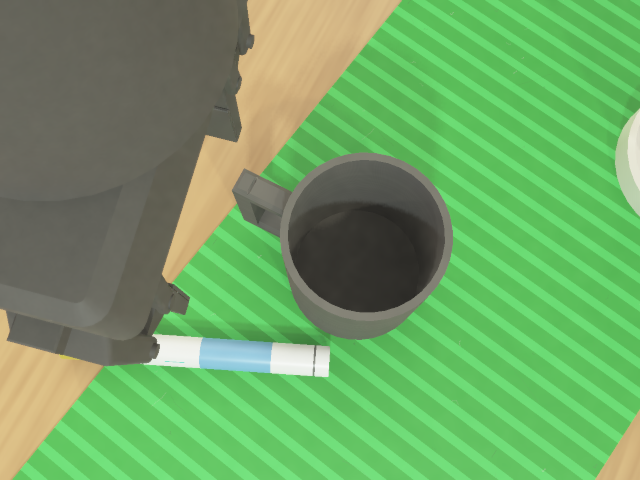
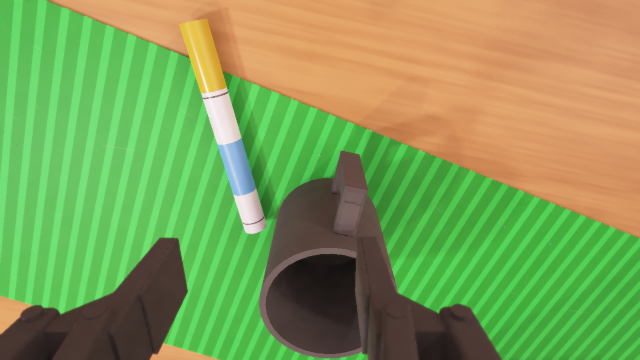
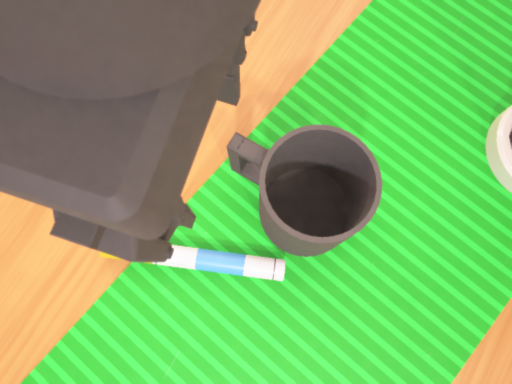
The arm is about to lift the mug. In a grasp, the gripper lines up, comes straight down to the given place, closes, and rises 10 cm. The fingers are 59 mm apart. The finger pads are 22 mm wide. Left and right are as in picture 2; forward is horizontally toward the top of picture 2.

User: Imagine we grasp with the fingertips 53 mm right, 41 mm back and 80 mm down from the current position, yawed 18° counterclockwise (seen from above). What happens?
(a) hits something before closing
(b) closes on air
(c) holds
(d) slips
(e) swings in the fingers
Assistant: c
